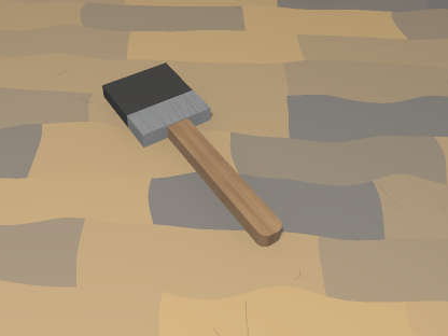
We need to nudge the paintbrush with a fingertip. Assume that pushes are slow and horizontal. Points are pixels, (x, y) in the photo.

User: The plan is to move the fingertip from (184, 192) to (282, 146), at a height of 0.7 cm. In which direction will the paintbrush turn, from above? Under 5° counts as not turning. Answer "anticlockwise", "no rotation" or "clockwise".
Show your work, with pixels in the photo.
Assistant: In the photo, it goes mostly right.
The center of mass is at (177, 127).
The push's line passes below the center of mass.
Pushing right, below the center of mass, turns it counterclockwise.
Answer: anticlockwise
